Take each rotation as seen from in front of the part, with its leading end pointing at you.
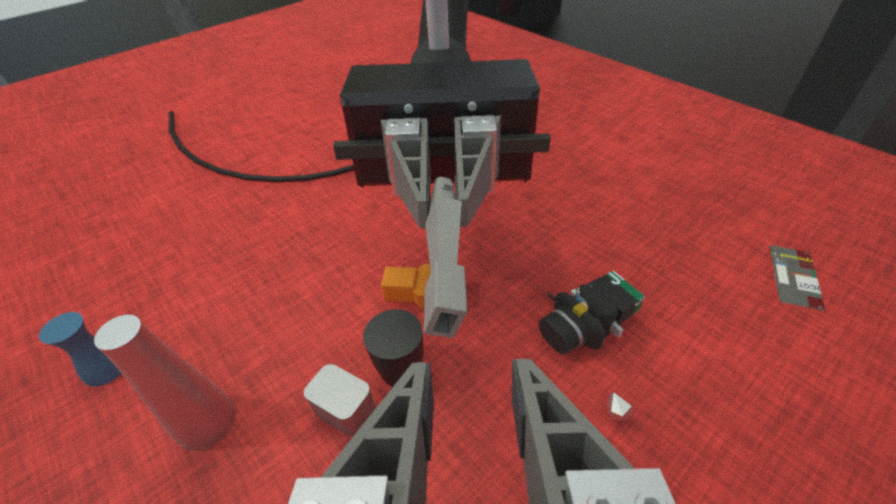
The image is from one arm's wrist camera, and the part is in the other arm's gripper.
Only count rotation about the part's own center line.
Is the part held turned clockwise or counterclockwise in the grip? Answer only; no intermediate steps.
Clockwise
